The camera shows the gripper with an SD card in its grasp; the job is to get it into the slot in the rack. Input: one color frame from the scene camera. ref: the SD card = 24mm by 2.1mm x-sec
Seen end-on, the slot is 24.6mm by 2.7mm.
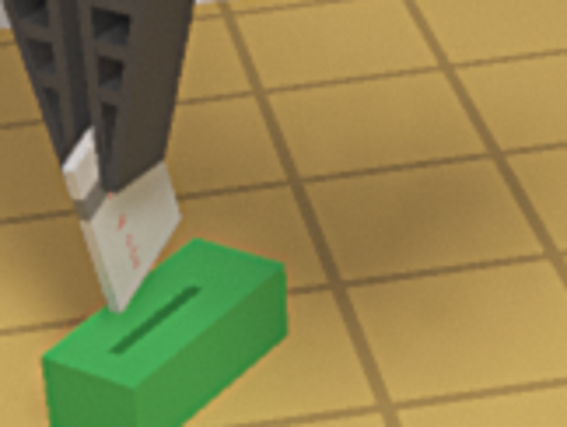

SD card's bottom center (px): x=146, y=264
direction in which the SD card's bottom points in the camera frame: [0.22, 0.60, 0.77]
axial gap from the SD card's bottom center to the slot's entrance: 4.9 mm
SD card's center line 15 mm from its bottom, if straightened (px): x=139, y=187
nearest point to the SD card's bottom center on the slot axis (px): x=153, y=293
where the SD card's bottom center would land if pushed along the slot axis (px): x=148, y=289
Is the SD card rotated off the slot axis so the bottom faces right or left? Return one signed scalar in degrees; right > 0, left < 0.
+9
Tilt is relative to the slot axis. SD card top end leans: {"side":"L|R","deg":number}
{"side":"L","deg":9}
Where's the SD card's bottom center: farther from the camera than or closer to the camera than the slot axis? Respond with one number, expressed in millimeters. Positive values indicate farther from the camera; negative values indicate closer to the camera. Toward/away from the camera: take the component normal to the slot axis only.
+9.6
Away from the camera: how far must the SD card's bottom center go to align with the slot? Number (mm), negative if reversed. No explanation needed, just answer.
-9.6
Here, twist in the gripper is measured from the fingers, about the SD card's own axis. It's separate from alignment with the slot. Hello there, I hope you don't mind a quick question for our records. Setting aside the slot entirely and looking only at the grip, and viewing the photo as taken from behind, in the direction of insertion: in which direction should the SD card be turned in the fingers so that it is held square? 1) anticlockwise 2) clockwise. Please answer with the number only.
2
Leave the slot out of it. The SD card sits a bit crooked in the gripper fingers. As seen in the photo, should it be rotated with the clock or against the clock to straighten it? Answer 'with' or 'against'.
with
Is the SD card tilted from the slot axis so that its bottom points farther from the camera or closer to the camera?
farther
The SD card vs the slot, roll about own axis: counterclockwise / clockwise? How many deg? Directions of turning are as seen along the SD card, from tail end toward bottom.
counterclockwise, 8°
